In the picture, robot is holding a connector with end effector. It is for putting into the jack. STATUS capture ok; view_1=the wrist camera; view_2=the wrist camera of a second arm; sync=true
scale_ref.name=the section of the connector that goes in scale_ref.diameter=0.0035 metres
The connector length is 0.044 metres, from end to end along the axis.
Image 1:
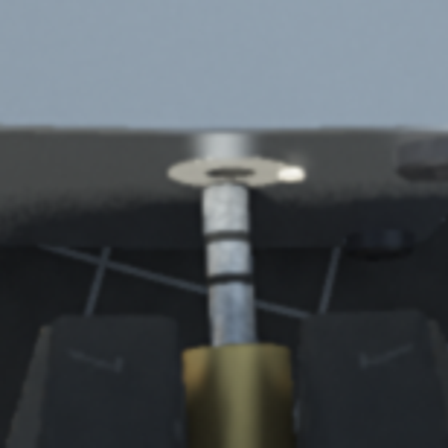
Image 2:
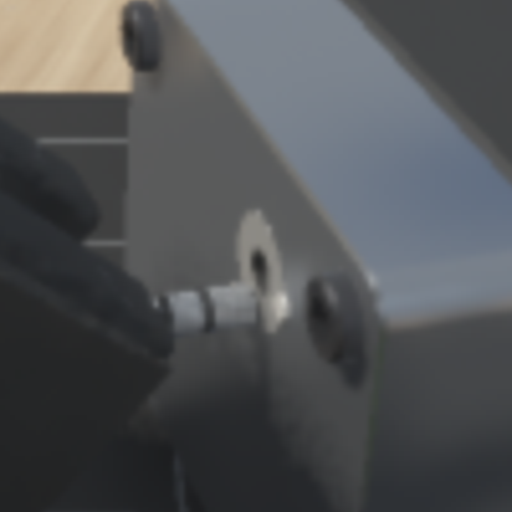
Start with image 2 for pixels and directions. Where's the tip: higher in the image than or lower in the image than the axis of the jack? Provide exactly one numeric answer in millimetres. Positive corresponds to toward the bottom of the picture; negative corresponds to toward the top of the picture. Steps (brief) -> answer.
Tip at (254, 303), jack at (261, 271)
Gap along the axis ≈ 0.2 mm
Pushed straight in, it lands at (256, 303)
Its miss has a component of 30.4 px toward the bottom of the picture
Scale that way ≈ 12.42 px/mm
Offset = 30.4 / 12.42 = 2.4 mm
So: 2.4
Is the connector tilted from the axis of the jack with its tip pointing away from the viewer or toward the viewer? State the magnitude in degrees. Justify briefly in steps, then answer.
If it were straight, the connector would be seen about 71° from end-on
It's seen about 68° from end-on
Its tail end leans 71 - 68 = 3° toward the viewer, so its tip points away from the viewer
So: 3° away
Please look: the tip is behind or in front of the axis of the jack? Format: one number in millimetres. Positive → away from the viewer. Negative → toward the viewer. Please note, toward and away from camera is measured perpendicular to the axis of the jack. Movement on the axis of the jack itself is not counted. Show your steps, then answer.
Image 2: tip at (254, 303), jack at (261, 271)
Image 1: tip at (224, 184), jack at (230, 172)
Let g be the gap along the axis, d the offset away from image 2's camera, and s the offset downward in image 2
s ≈ 2.5 mm
In image 2 it looks 1.0 mm out along the axis: 0.94 g + 0.33 d = 1.0
In image 1 it looks -0.5 mm across the axis (right is positive): -0.81 d + 0.59 s = -0.5
Solving: g = 0.2 mm, d = 2.4 mm
So: 2.4
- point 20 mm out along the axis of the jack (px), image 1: (238, 423)
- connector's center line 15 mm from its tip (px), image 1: (235, 365)
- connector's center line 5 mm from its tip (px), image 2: (197, 312)
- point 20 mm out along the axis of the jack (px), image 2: (23, 310)
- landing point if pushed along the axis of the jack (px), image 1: (224, 182)
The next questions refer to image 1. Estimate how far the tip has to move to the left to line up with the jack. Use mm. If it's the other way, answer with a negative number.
-0.5
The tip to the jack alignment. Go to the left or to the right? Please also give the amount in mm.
0.5 mm right
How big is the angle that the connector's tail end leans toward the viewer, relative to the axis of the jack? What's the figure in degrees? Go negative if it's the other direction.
3
